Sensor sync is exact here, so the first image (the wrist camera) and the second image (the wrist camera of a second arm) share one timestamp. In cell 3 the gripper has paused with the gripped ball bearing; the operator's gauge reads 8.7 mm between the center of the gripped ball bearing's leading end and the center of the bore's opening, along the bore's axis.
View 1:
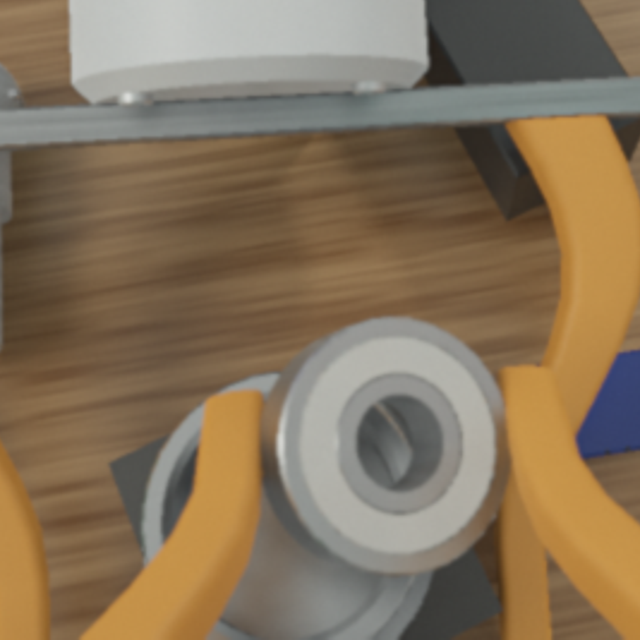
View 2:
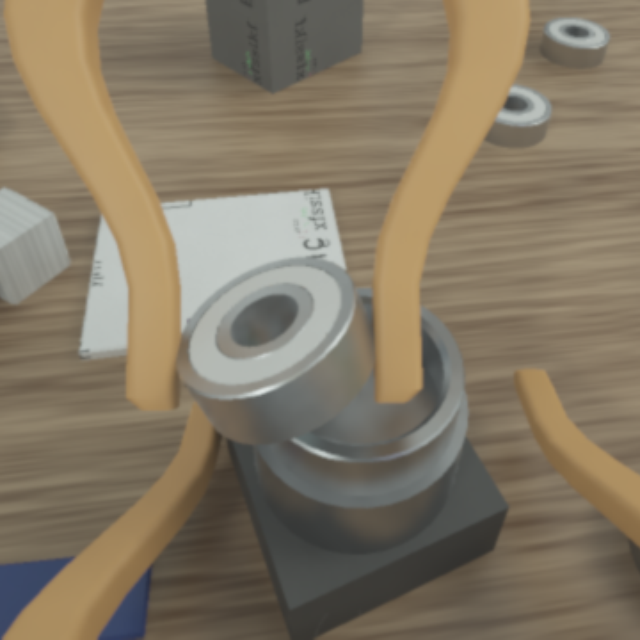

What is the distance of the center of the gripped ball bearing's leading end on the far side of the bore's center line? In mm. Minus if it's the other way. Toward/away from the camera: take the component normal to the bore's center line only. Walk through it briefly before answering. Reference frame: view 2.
Lower end at (290,365), bore at (361,363)
Gap along the axis ≈ 8.7 mm
Pushed straight in, it lands at (291,396)
Its miss has a component of 31.6 px to the near side
Scale that way ≈ 4.85 px/mm
Offset = 31.6 / 4.85 = 6.5 mm
Answer: -6.5
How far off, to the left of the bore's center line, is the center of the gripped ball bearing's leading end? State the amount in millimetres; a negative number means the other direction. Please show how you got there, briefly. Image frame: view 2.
Lower end at (290,365), bore at (361,363)
Gap along the axis ≈ 8.7 mm
Pushed straight in, it lands at (291,396)
Its miss has a component of 69.3 px left
Scale that way ≈ 5.77 px/mm
Offset = 69.3 / 5.77 = 12.0 mm
Answer: 12.0
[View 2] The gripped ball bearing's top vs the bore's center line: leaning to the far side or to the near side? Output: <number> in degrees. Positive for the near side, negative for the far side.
-8
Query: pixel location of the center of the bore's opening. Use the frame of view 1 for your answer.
(283,513)
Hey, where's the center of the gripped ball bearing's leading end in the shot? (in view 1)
(371,445)
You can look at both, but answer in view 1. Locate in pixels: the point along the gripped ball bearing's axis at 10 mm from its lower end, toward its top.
(398,442)
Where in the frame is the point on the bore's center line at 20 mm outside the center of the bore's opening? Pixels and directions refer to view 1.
(269,495)
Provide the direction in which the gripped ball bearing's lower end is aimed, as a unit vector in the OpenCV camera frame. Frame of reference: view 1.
[-0.34, 0.30, 0.89]
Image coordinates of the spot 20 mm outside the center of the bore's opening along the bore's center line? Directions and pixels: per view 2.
(364,287)
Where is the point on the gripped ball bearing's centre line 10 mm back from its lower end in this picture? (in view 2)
(265,322)
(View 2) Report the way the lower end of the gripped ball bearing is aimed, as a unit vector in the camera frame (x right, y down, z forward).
[0.31, 0.79, 0.53]
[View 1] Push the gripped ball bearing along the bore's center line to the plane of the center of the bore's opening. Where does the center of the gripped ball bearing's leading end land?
(372,455)
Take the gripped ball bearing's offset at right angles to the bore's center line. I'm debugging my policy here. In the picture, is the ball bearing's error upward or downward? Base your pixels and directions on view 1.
Upward
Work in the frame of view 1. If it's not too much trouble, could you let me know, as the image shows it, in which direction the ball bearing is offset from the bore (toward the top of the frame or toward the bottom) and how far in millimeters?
Toward the top of the frame, 7.3 mm
